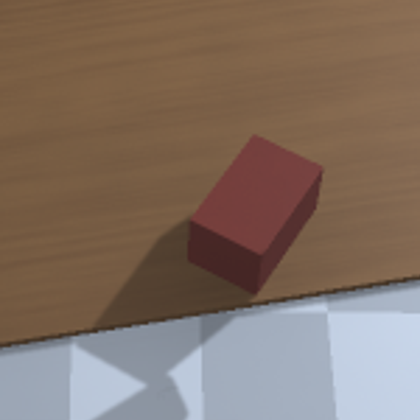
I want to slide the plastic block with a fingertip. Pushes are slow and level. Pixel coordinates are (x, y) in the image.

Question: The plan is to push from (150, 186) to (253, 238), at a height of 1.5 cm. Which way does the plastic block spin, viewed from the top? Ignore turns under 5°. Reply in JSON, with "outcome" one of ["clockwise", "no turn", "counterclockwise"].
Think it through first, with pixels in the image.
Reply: In the image, it goes mostly right.
The center of mass is at (255, 213). Projected to the push's height, it's at (256, 203).
The push's line passes below the center of mass.
Pushing right, below the center of mass, turns it counterclockwise.
Answer: {"outcome": "counterclockwise"}
